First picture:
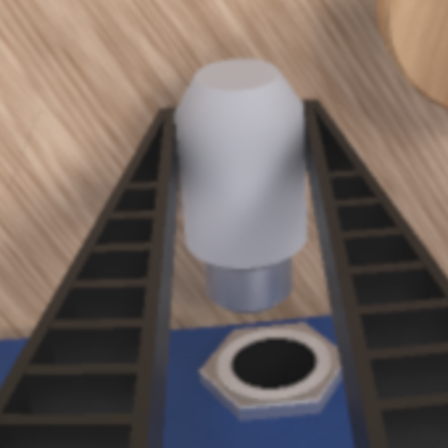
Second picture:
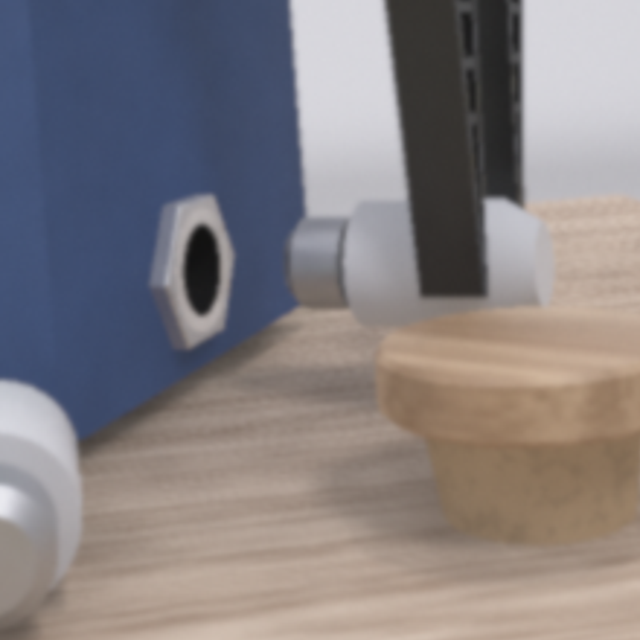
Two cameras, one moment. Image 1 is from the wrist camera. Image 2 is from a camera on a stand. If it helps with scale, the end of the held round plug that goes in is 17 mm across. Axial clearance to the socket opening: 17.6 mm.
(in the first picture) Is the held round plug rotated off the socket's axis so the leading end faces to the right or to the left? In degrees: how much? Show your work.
Leading end at (249, 296)
30 mm back along its center line: (242, 160)
If it were straight, that would be at (237, 161)
The difference has a component of 4.3 px to the right
At about 5.53 px/mm, that's 4.3 / 5.53 = 0.8 mm
Its rear end leans asin(0.8 / 30) = 2° that way, so its leading end points to the left
Answer: 2° left
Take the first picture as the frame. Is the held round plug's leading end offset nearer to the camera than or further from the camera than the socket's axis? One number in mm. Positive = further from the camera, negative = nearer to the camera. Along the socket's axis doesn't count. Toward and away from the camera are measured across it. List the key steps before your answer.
The first picture: leading end at (249, 296), socket at (273, 362)
The second picture: leading end at (295, 262), socket at (202, 269)
Let g be the gap along the axis, d the offset away from the first picture's camera, and s the offset to the right in the first picture
s ≈ -3.7 mm
In the first picture it looks 13.3 mm out along the axis: 0.78 g + 0.62 d + 0.01 s = 13.3
In the second picture it looks -1.3 mm across the axis (down is positive): 0.99 d + 0.17 s = -1.3
Solving: g = 17.6 mm, d = -0.7 mm
Answer: -0.7
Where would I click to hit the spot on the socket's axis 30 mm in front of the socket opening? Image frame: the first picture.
(264, 239)
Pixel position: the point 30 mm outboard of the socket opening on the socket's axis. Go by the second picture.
(352, 269)
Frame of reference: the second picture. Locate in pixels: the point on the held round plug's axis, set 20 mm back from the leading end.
(397, 263)
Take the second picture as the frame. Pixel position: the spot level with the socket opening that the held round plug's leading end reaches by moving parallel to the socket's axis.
(210, 262)
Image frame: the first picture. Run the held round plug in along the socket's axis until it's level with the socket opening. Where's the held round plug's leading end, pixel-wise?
(255, 366)
